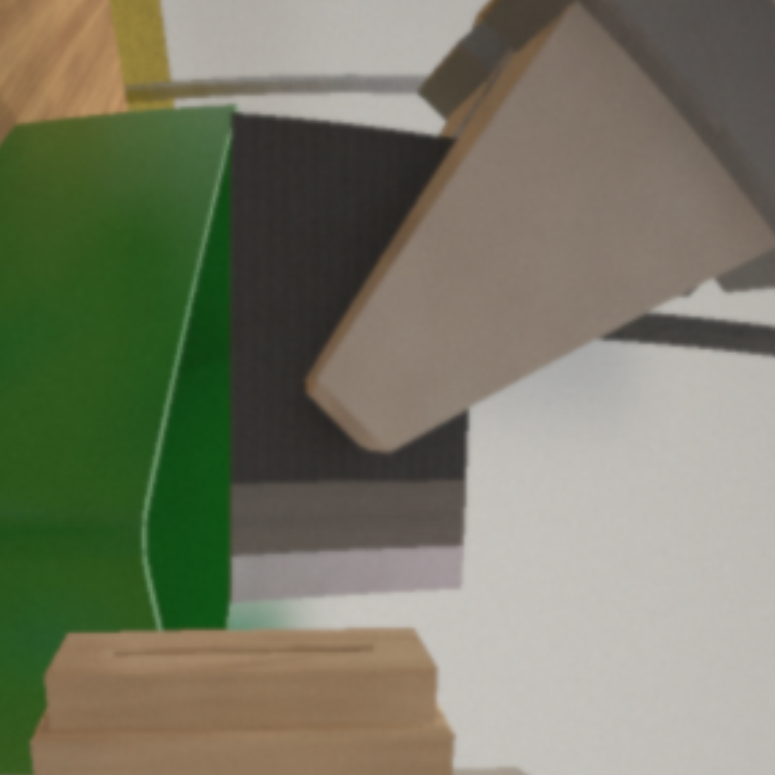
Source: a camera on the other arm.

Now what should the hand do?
Twist the gripped strip 16° clockwise, as seen from its tail end. Shift the gripped strip 10 mm left. Then guide it straight in.

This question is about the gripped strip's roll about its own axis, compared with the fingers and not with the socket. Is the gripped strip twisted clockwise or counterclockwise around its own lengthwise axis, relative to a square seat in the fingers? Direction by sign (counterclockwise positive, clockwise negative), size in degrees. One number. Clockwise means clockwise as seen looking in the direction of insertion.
13

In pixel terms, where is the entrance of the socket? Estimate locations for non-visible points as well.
[241, 649]

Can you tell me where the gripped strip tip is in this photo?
[351, 594]

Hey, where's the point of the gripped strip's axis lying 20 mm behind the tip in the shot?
[356, 365]

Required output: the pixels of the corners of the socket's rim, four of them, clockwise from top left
[113, 649], [368, 644], [371, 650], [111, 654]

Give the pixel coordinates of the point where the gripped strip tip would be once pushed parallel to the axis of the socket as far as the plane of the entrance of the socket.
[350, 648]
